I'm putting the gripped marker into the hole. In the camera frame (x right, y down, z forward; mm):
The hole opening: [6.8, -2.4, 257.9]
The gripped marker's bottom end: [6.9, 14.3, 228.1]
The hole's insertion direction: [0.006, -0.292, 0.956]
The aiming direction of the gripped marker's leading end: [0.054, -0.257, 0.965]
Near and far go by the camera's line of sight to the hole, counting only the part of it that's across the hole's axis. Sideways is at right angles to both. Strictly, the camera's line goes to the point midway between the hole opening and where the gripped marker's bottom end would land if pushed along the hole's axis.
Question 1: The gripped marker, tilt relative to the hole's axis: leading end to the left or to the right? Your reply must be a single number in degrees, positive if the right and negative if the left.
+3
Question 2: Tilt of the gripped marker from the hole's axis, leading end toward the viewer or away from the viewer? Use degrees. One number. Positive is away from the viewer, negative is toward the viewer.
+2
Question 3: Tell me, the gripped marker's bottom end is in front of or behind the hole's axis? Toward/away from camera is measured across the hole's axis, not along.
Behind
